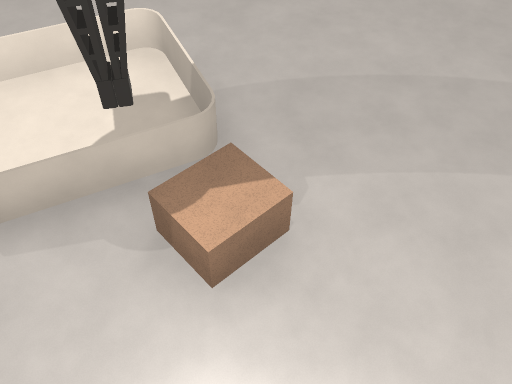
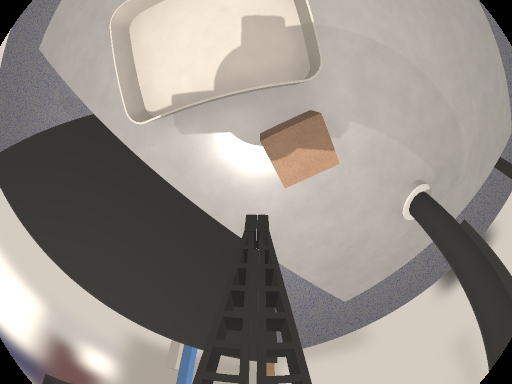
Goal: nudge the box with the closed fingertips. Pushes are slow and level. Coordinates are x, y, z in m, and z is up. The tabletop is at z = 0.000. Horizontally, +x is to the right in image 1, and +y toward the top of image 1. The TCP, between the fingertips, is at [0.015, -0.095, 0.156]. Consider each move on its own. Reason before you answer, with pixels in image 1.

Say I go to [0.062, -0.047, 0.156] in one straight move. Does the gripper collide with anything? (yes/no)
Path of the gripper's tip: [117, 97] to [215, 46]
Height above the table: 0.156 m to 0.156 m
Nothing is in the way.
Answer: no

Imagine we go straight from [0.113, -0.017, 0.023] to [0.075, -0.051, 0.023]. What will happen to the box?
Center of mass: [221, 212]
Path: [286, 168] to [240, 200]
The line of the push goes through the center of mass.
That leaves almost no lever to turn it.
Answer: It slides along with almost no turn.

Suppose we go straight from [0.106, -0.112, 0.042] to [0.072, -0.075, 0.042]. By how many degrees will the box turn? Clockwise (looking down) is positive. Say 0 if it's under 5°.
Center of mass: [221, 212]
Path: [284, 251] to [235, 207]
The line of the push goes through the center of mass.
That leaves almost no lever to turn it.
Answer: 0

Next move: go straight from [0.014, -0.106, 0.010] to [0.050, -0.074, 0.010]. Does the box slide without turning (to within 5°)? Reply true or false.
Center of mass: [221, 212]
Path: [154, 269] to [206, 233]
The line of the push goes through the center of mass.
That leaves almost no lever to turn it.
Answer: true
